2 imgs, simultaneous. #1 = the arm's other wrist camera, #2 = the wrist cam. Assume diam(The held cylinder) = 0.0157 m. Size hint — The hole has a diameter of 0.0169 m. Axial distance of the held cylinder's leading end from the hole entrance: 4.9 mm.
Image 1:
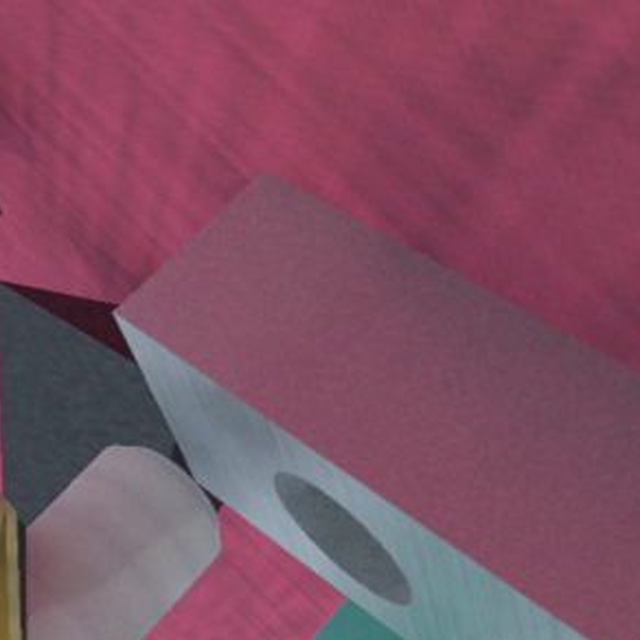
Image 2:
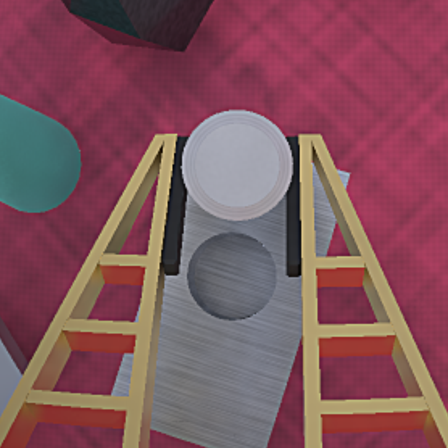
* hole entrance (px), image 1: (341, 538)
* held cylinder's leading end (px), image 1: (172, 489)
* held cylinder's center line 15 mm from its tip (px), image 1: (75, 592)
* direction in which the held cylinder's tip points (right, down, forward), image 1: [0.67, -0.66, 0.34]
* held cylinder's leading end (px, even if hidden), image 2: (236, 164)
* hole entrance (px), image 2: (231, 276)
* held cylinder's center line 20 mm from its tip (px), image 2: (237, 165)
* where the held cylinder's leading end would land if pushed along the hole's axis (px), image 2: (238, 168)
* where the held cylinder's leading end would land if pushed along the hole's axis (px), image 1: (205, 457)
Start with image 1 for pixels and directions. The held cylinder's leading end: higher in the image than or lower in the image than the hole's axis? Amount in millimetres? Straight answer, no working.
14.8 mm higher
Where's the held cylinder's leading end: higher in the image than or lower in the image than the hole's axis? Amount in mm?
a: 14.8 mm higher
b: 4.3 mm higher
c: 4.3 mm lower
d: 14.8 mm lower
a
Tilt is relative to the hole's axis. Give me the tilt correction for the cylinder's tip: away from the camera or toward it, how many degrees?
Toward the camera, 9°
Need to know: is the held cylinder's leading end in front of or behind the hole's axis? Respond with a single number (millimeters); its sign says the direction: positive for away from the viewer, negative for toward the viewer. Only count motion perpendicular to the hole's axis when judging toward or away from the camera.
+14.6
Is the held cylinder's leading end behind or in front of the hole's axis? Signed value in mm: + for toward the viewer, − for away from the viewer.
-14.6
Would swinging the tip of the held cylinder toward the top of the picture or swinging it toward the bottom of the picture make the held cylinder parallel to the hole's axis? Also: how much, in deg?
3° down
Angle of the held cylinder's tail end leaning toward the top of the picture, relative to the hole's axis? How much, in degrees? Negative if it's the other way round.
-3
